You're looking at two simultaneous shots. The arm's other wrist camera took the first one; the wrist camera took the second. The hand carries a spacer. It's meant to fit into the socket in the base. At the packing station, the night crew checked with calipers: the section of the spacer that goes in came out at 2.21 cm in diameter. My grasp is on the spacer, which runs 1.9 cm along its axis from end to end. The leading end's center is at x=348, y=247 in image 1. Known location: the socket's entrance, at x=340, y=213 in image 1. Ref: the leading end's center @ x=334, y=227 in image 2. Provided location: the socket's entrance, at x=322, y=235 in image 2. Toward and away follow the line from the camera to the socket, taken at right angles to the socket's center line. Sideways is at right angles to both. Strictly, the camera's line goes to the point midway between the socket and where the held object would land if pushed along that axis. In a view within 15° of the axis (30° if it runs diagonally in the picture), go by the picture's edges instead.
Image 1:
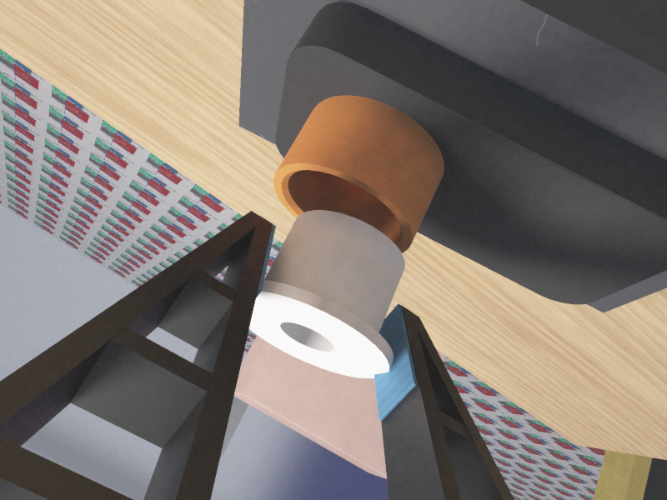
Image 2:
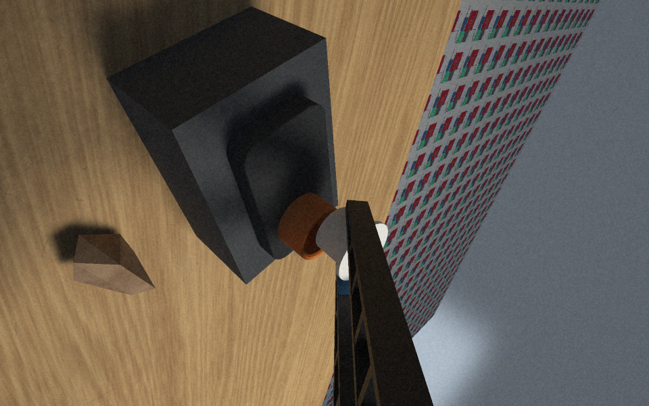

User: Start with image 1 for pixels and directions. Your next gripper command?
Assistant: Tilt the spacer's rear end 4° away from the camera, pivoting on its leading end. Shift the spacer 0.004 m left and 0.005 m towards the camera. Then push it straight in.

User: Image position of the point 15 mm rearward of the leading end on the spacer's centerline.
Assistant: x=316, y=317

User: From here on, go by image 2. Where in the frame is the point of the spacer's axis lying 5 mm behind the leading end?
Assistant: x=341, y=234

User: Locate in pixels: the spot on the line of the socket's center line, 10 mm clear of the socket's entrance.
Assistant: x=338, y=247

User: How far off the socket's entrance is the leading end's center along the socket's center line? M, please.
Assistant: 0.003 m

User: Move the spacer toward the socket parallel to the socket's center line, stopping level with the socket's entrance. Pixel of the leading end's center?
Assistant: x=328, y=223

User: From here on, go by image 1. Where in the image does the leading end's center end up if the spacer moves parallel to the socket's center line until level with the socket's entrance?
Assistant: x=355, y=232
